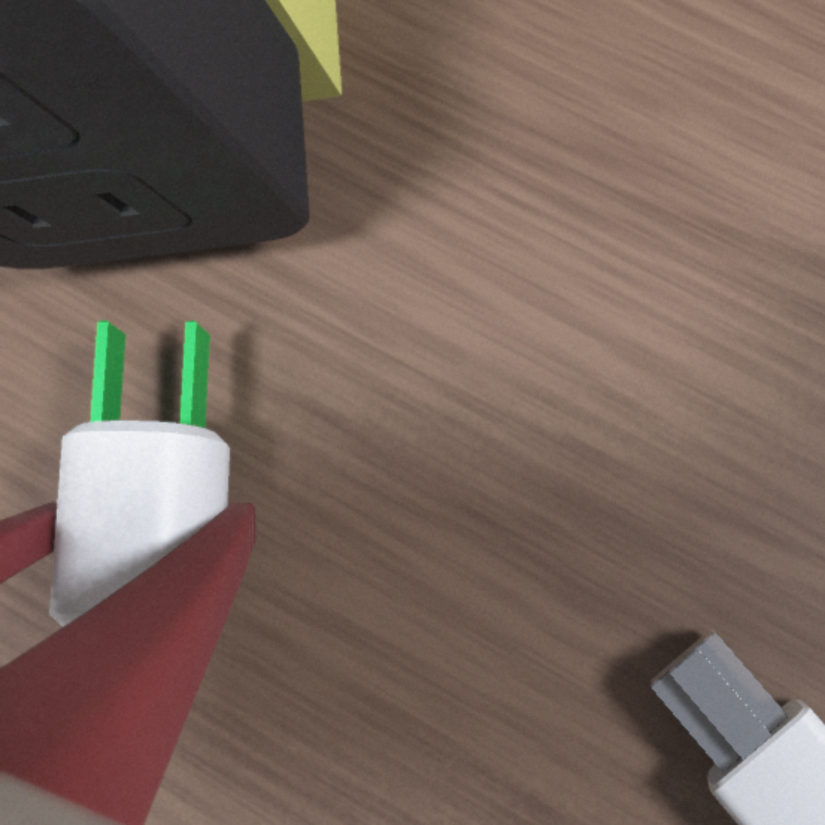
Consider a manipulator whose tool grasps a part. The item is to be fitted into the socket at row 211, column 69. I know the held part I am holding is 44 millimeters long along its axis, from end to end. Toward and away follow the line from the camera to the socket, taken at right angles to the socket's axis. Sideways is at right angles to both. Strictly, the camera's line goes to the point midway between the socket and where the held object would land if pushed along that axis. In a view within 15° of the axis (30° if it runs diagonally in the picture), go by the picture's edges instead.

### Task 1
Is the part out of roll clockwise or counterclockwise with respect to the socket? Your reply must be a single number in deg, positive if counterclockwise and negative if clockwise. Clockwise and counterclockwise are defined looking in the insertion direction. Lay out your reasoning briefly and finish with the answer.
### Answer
Across its tip, its midline runs from [107, 325] to [203, 326]
Matched to the socket, that would run from [110, 327] to [201, 324]
So it's rolled about 7° clockwise
=> -7
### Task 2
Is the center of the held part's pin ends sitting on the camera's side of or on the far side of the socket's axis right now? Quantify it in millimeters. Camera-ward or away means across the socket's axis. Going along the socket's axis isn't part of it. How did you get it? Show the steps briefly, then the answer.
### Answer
Tip at [155, 326], socket at [69, 211]
Gap along the axis ≈ 11.3 mm
Pushed straight in, it lands at [151, 252]
Its miss has a component of 36.9 px away from the camera
Scale that way ≈ 2.53 px/mm
Offset = 36.9 / 2.53 = 14.6 mm
=> Far side, 14.6 mm
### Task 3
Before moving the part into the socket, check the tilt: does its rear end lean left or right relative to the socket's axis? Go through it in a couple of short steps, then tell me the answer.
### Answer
Tip at [155, 326]
30 mm back along its center line: [142, 528]
If it were straight, that would be at [165, 527]
The difference has a component of 22.5 px left
At about 7.47 px/mm, that's 22.5 / 7.47 = 3.0 mm
Its rear end leans asin(3.0 / 30) = 6° that way, so its tip points right
=> Left
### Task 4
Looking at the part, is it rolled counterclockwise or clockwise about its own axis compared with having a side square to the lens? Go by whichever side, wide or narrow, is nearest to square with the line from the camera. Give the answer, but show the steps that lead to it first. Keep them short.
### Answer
Across its tip, its midline runs from [107, 325] to [203, 326]
Square to the camera, that would run from [102, 320] to [205, 331]
So it's rolled about 22° counterclockwise
=> Counterclockwise
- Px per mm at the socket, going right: 8.5
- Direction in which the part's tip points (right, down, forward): [0.00, -0.99, 0.15]
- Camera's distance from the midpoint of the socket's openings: 14.6 cm
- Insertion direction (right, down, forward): [-0.09, -0.99, 0.10]
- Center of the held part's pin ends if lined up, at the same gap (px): [73, 294]
